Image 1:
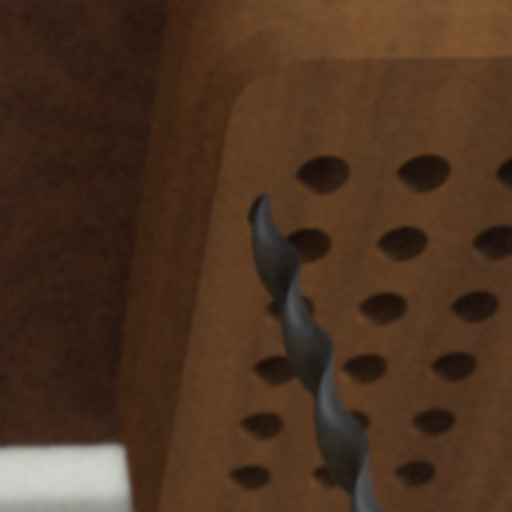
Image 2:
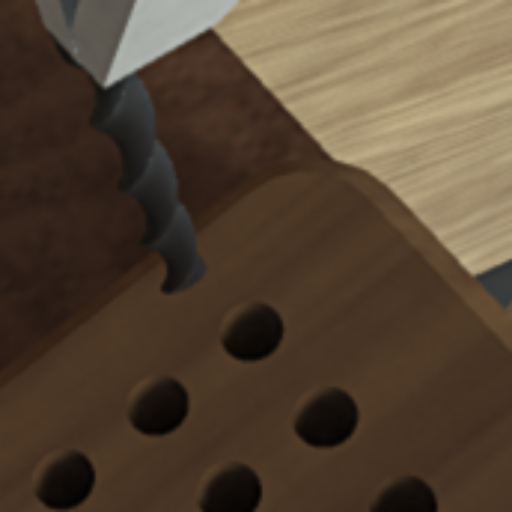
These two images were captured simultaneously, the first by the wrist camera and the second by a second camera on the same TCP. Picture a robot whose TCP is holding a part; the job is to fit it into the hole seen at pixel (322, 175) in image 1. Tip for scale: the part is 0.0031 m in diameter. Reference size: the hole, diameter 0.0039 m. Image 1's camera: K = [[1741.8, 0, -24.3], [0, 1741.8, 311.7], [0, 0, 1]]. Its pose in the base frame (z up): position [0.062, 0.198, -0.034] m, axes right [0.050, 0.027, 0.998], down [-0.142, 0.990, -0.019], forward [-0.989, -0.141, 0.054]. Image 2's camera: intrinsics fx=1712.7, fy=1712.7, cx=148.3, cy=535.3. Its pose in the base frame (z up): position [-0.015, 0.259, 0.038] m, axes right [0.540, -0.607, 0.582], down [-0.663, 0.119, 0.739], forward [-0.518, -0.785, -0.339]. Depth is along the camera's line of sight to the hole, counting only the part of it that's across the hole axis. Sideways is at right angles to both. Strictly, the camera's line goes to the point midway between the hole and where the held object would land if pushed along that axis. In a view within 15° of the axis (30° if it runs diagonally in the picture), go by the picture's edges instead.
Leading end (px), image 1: (259, 208)
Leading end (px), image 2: (183, 278)
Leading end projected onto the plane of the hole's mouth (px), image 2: (189, 291)
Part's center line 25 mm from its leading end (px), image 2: (113, 94)
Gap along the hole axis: 0.002 m
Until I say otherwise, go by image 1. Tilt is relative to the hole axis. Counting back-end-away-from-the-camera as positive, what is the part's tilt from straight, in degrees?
2 degrees
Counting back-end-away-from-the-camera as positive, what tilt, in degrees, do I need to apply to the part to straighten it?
-2 degrees
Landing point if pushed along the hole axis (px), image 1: (254, 189)
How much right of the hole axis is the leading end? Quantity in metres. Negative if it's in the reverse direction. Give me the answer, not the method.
-0.005
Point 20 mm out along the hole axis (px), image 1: (379, 395)
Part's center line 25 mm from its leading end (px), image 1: (362, 495)
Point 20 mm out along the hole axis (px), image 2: (190, 179)
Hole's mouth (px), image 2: (251, 331)
